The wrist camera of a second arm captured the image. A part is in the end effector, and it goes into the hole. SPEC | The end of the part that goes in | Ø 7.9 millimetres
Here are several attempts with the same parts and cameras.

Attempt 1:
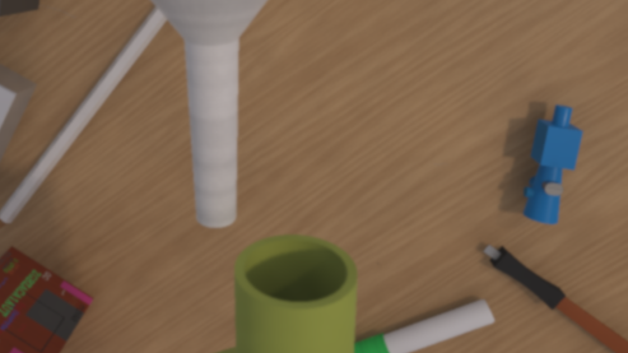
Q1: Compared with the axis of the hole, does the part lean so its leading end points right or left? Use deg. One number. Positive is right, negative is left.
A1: 0

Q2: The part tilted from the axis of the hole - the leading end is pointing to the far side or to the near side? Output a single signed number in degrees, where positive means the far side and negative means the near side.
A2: 0

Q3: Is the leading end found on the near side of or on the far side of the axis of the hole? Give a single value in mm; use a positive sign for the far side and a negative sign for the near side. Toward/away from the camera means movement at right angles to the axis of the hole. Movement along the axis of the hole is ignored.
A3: 10.7
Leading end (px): [216, 216]
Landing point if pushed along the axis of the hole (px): [216, 227]

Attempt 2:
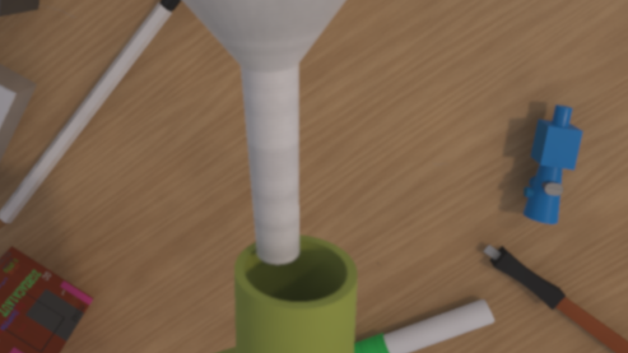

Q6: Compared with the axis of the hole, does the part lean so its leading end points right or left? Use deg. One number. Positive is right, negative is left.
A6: 2

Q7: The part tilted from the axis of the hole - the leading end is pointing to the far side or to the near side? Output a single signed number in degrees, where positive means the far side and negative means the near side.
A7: 0

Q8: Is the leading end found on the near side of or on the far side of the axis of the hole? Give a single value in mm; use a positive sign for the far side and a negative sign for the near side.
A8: 3.6
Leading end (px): [277, 251]
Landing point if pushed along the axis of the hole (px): [277, 253]

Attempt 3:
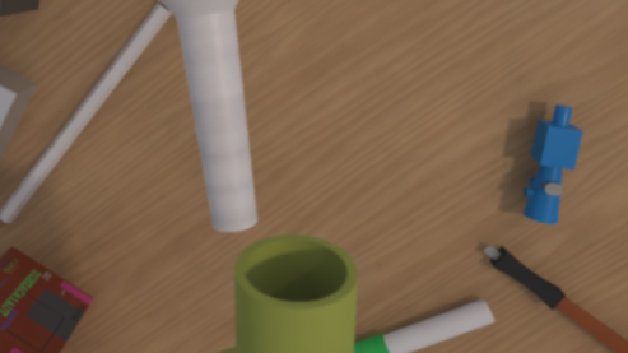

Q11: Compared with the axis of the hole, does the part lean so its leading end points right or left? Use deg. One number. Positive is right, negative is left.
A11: 7

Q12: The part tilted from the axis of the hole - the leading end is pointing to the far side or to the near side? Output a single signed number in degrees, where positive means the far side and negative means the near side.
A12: -11
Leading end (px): [235, 223]
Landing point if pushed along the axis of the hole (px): [236, 269]

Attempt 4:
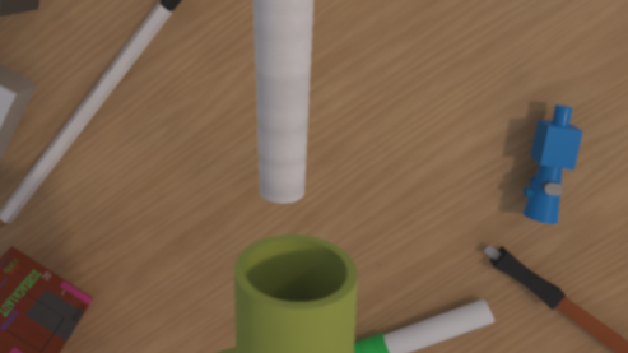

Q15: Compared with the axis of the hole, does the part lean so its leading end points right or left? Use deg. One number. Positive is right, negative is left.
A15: 0

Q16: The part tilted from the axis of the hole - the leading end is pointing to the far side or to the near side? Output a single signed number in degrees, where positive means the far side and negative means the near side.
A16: 0

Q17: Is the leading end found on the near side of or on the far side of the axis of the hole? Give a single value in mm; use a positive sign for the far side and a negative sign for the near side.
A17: 1.9
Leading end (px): [281, 191]
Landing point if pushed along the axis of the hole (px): [281, 260]

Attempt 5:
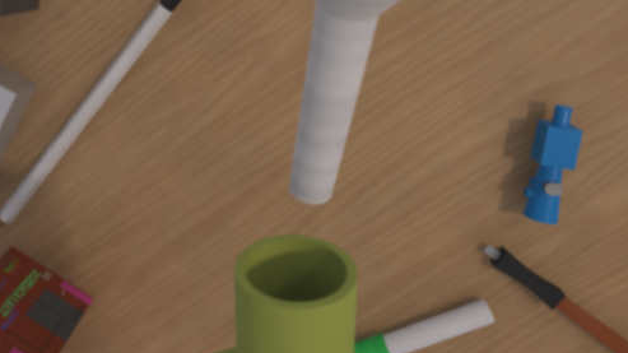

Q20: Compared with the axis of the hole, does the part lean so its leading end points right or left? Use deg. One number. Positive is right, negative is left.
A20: -8

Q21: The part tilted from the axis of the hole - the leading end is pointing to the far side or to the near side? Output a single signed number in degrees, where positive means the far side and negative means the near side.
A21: 11

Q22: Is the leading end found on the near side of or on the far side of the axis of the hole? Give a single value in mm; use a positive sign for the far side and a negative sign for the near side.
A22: 5.6
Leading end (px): [310, 189]
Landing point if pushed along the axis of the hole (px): [309, 247]

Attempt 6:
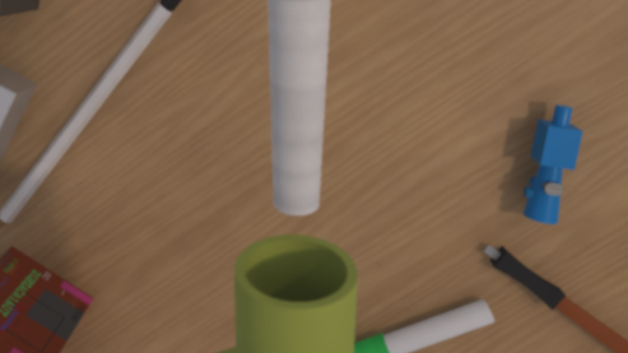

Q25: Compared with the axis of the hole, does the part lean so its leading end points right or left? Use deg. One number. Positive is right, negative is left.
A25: 0

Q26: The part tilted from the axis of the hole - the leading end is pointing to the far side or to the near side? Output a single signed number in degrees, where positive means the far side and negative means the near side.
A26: 0

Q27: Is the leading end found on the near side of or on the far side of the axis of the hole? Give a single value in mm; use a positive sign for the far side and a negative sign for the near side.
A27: 0.0
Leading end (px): [296, 203]
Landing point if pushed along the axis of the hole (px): [295, 268]

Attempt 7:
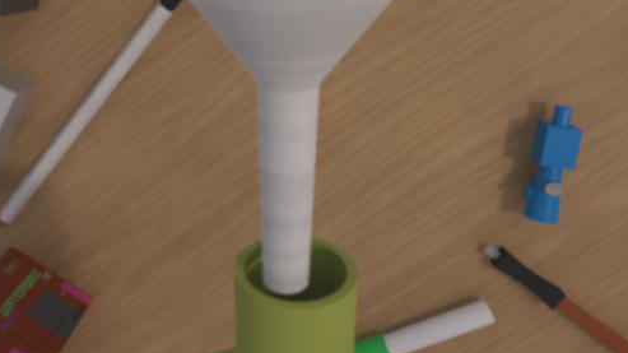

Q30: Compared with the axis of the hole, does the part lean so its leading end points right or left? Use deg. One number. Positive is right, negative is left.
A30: 0

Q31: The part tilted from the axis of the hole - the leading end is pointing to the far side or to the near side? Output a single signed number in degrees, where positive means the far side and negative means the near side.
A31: 0

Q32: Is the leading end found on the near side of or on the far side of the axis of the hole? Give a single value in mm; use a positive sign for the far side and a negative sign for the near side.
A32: -2.8
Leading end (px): [285, 279]
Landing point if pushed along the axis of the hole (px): [285, 280]

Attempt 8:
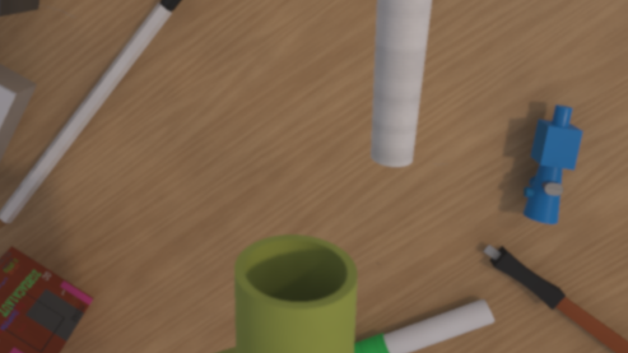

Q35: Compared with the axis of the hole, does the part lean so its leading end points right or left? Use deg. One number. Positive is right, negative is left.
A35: -1

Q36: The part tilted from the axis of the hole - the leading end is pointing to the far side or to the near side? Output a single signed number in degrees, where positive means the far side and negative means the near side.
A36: -1

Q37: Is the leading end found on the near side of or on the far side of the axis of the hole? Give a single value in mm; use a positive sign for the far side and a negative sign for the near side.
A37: 14.9
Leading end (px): [391, 157]
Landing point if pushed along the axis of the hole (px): [387, 220]
